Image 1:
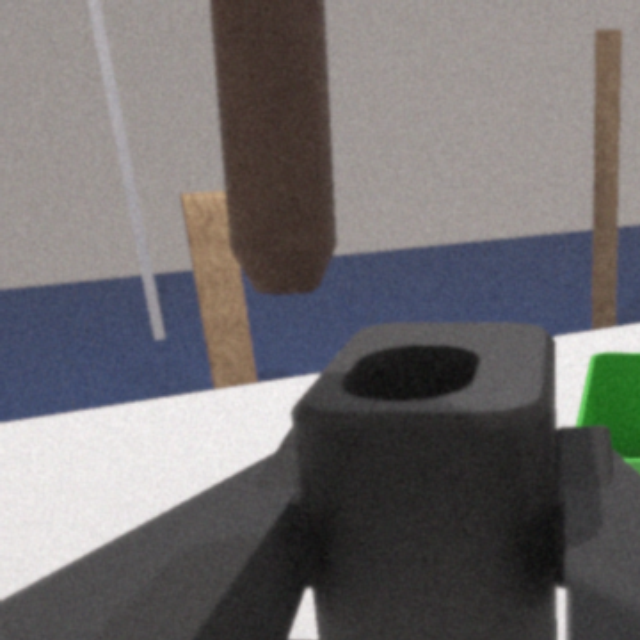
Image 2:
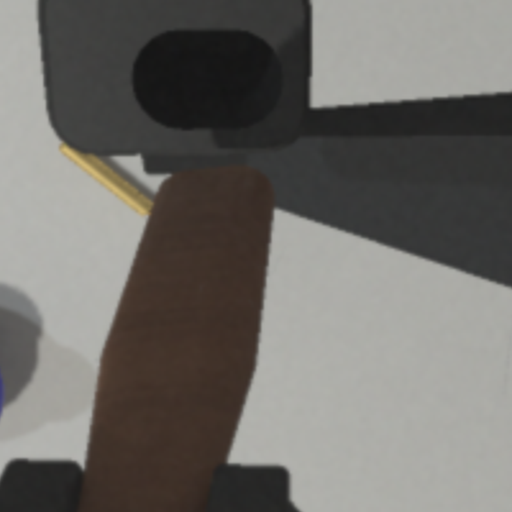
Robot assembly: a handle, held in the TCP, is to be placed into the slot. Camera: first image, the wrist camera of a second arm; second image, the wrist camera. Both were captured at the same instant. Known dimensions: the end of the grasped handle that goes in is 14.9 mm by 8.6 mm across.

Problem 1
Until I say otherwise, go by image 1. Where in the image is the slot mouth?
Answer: (413, 370)
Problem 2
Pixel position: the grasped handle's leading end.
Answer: (289, 289)
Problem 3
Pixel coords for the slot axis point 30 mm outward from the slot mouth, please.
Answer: (392, 42)
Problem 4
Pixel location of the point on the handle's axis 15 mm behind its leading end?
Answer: (278, 123)
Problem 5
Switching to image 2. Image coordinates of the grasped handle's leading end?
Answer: (217, 189)
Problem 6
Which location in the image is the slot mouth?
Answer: (207, 80)
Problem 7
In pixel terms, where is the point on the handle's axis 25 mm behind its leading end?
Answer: (199, 271)
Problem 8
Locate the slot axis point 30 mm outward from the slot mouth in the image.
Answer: (211, 165)
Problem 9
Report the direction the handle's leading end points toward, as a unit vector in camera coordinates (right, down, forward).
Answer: [0.02, -0.52, 0.85]
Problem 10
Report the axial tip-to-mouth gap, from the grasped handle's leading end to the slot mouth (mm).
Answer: 8 mm
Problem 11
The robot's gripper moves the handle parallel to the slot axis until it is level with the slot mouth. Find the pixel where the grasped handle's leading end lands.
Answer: (216, 165)
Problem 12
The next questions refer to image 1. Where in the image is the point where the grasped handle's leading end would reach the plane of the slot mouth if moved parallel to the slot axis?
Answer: (298, 372)
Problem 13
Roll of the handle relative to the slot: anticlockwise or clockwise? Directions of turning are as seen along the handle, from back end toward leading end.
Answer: anticlockwise
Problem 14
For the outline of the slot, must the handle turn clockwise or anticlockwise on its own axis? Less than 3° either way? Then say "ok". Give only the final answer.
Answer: clockwise
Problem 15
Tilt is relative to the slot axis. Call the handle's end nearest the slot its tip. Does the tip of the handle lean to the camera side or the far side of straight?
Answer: It leans to the camera side, by 5.3°.
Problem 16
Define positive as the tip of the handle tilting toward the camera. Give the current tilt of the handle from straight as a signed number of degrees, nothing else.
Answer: 5.3
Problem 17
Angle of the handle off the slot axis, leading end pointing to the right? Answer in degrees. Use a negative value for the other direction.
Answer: -2.4
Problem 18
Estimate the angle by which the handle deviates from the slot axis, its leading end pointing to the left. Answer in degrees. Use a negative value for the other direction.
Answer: 2.4
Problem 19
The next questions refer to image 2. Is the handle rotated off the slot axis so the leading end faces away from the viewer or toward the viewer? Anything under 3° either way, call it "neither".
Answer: neither
